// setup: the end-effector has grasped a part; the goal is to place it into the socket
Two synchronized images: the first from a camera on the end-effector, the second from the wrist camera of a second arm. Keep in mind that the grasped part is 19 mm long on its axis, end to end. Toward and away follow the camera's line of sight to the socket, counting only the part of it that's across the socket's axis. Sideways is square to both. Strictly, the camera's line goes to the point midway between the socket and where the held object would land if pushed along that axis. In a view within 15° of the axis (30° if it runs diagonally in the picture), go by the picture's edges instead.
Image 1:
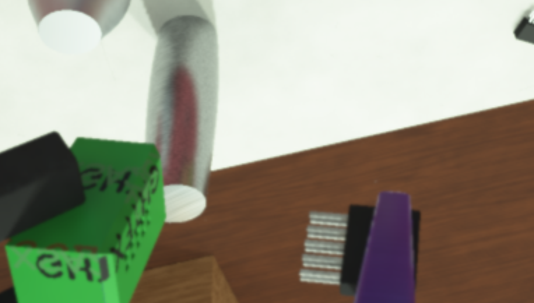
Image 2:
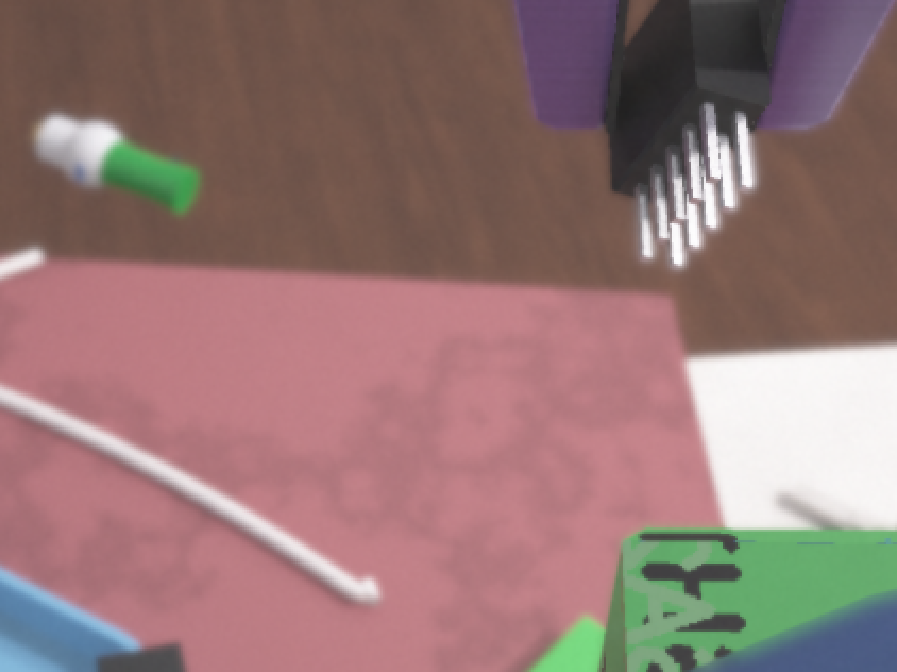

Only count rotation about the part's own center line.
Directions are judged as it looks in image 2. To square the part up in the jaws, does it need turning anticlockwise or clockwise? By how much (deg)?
22° anticlockwise
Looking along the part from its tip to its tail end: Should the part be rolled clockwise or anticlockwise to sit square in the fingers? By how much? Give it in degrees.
22° anticlockwise
